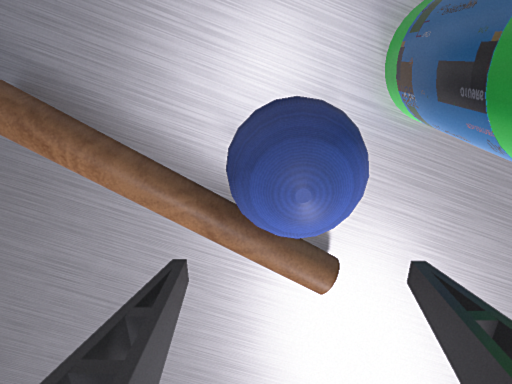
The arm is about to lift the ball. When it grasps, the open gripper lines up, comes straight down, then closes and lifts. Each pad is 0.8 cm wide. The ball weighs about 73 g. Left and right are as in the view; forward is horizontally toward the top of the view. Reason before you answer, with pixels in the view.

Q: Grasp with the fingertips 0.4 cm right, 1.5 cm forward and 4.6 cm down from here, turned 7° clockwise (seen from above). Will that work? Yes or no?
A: Open fingertips: (217, 166) and (377, 185)
Their height above the table: 3.8 cm
Way in: clear.
The fingers overlap it by 2.4 cm from their tips.
Width at the pads: 5.9 cm
Once gripped, the pads press on it about 10° from head-on.
Weight: about 73 g
Center of mass: (295, 168), 0.1 cm horizontally from the middle of where it's gripped
The pads can hold that.
Answer: Yes
